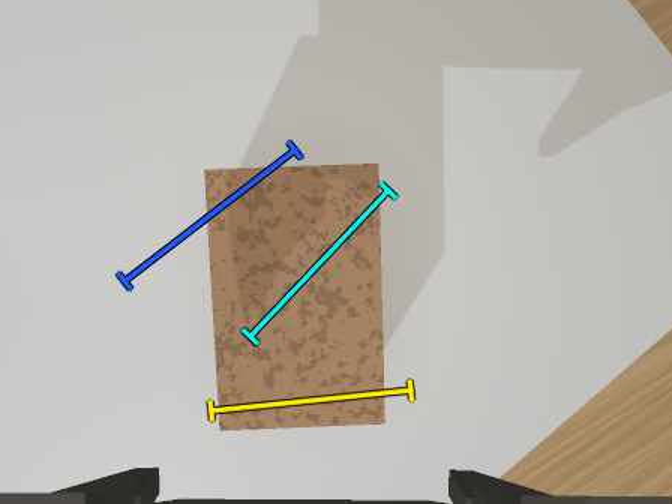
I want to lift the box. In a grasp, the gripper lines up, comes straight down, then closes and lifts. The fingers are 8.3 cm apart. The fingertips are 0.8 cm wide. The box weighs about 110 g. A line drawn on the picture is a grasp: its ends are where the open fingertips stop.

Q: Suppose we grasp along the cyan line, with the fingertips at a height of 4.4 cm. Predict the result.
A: A finger hits the box on the way in.
